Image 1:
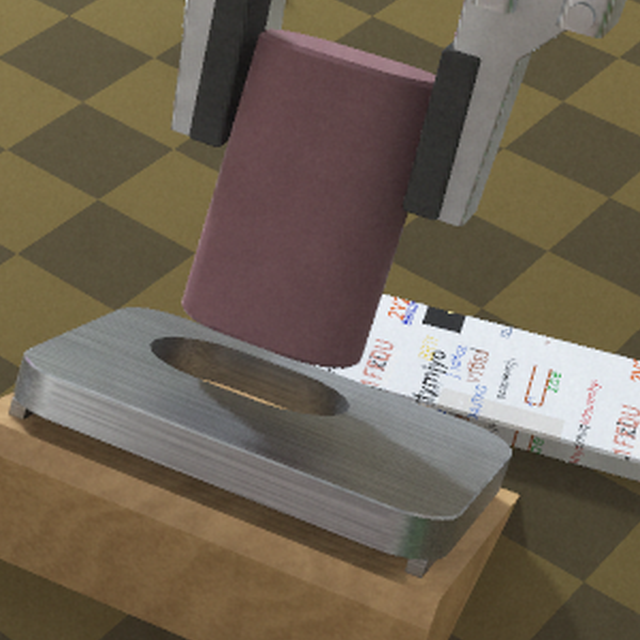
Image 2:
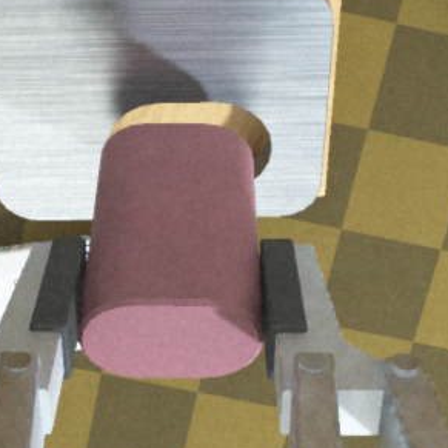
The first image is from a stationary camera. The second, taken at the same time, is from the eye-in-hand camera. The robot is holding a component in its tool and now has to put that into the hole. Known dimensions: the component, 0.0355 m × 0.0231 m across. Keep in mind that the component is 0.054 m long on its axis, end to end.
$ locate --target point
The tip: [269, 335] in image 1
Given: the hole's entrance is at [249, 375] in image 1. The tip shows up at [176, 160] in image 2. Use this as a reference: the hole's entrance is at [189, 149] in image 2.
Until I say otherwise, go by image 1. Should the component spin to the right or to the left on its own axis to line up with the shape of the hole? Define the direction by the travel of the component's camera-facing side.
Right
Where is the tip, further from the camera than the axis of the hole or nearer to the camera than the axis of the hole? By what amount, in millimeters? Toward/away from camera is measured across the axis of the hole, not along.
Nearer, 5.3 mm
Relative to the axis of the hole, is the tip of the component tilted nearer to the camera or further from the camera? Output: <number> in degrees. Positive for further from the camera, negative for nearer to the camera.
0
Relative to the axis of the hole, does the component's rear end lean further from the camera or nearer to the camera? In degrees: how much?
0 deg
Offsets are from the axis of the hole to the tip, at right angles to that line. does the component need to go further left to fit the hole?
yes
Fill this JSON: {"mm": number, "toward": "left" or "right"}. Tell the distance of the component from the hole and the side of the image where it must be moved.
{"mm": 1.5, "toward": "left"}
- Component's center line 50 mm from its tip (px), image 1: [347, 79]
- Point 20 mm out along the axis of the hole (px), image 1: [278, 277]
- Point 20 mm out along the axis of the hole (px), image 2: [188, 204]
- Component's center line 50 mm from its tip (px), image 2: [171, 325]
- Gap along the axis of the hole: 10.1 mm
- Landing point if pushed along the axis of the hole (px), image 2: [177, 134]
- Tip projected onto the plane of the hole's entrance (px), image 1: [254, 384]
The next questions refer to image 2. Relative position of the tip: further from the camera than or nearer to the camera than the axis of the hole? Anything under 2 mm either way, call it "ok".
Nearer
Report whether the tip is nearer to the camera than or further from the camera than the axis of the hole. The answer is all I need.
Nearer
